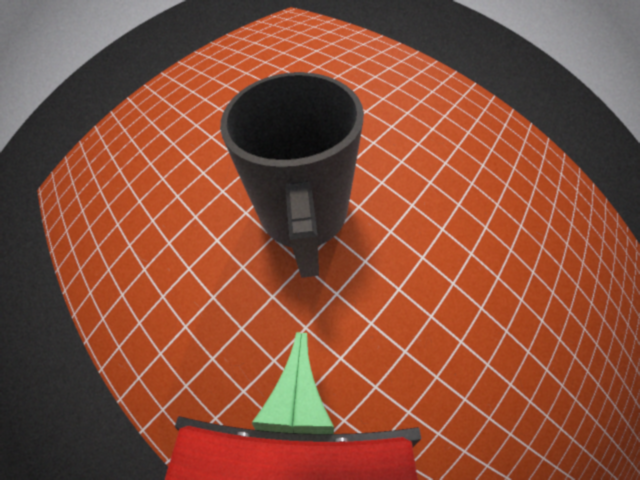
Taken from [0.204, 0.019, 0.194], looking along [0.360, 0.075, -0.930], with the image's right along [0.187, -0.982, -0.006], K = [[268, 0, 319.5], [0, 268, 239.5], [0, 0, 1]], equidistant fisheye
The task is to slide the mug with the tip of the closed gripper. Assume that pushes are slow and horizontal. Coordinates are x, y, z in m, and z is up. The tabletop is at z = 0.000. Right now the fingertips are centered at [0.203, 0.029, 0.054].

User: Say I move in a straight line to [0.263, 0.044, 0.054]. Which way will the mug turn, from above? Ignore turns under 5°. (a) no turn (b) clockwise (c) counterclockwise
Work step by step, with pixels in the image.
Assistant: The push goes from [302, 339] to [299, 227].
In the image, it goes mostly up.
The center of mass is at [299, 182]. Projected to the push's height, it's at [298, 175].
The push's line passes through the center of mass.
Pushing up, through the center of mass, slides it with almost no turn.
Answer: a

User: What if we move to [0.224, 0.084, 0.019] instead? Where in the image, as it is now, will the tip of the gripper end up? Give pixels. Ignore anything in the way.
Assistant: [234, 291]

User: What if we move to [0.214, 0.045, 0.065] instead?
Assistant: [273, 309]
